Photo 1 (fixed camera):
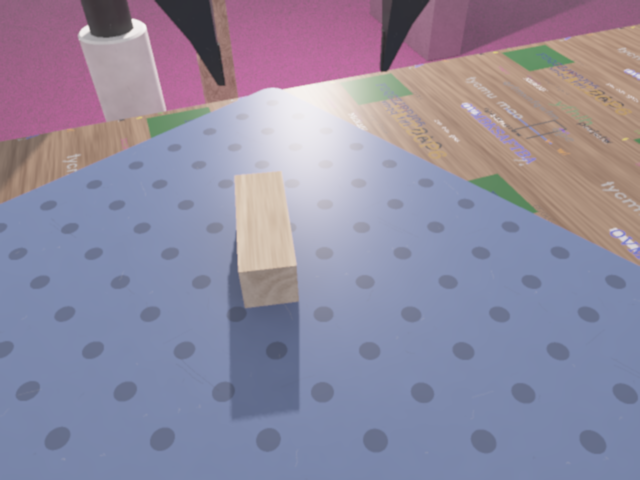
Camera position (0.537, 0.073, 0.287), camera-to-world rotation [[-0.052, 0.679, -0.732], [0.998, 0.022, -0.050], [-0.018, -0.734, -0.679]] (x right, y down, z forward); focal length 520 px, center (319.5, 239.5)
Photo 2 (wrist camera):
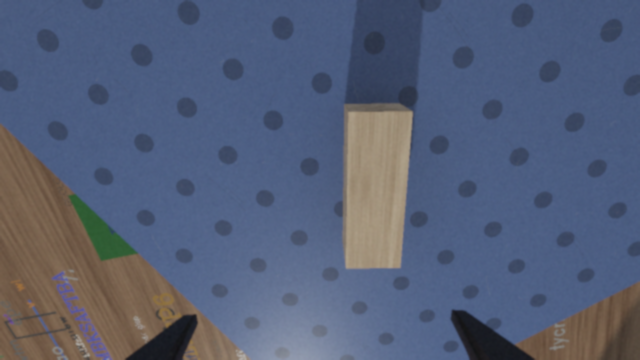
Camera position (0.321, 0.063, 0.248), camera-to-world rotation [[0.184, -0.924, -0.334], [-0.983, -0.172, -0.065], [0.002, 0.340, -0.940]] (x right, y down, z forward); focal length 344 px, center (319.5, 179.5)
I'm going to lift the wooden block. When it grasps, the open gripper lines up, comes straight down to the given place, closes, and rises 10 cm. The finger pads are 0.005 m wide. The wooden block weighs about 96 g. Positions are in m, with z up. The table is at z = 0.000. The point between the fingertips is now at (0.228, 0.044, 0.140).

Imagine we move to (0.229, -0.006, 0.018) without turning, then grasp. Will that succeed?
Yes.

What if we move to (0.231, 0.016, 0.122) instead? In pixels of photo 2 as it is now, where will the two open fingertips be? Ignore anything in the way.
(276, 293) and (500, 289)

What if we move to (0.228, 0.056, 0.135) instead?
(171, 304) and (416, 299)

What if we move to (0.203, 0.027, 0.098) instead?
(253, 303) and (438, 300)
